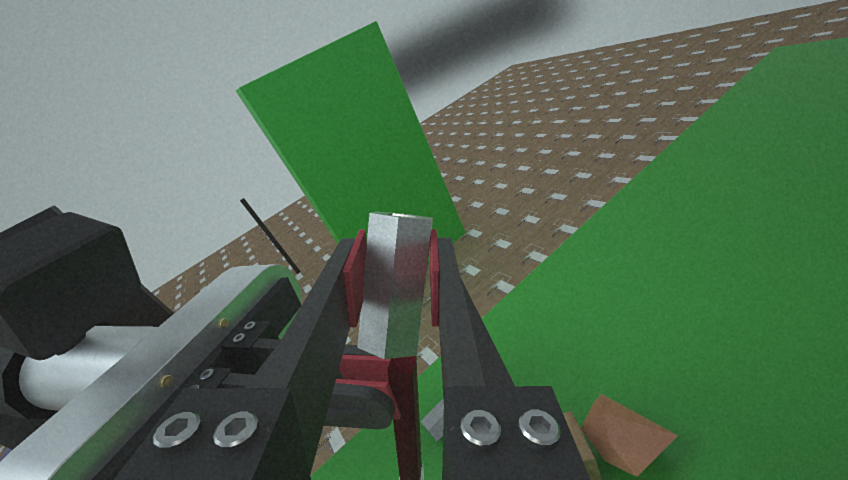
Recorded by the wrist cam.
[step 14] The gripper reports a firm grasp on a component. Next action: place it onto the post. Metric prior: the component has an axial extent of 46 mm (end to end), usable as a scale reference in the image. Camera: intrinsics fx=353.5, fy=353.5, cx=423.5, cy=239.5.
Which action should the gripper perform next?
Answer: Swing the component's tail end 11° left and 22° towards the camera, pivoting on its leading end. Roll it 4° clockwise, as seen from its tail end. Move the component 4.0 mm right and 0.7 mm away from the camera. Then push it straight on.

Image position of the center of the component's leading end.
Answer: x=389, y=345

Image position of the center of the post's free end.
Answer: x=402, y=362

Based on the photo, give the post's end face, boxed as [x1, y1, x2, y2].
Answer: [386, 351, 416, 374]

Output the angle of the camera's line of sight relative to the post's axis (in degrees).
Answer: 40°

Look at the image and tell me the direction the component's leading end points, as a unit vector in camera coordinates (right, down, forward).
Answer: [-0.11, 0.99, 0.12]

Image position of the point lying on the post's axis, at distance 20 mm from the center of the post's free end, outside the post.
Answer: x=398, y=323

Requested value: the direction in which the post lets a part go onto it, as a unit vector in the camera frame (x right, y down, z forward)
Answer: [0.02, 0.86, 0.51]

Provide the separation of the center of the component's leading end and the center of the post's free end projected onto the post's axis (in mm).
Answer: 10.8 mm

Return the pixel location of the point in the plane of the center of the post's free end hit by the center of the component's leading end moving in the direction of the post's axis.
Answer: x=391, y=365

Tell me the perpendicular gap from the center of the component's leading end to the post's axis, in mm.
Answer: 4.0 mm
